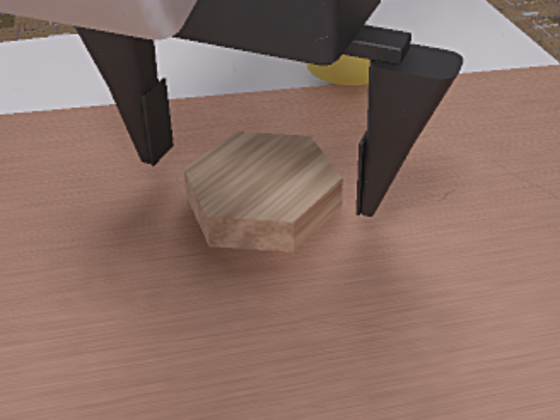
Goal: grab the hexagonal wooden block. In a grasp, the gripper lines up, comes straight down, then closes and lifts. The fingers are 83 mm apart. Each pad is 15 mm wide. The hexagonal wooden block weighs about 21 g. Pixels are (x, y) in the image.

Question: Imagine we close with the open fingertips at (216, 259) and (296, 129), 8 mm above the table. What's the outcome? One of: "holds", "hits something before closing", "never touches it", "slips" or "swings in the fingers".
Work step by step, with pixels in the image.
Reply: Way in: clear.
The fingers overlap it by 6 mm from their tips.
Width at the pads: 56 mm
Once gripped, the pads press on it about 10° from head-on.
Weight: about 21 g
Center of mass: (263, 187), 1 mm horizontally from the middle of where it's gripped
The pads can hold that.
Answer: holds
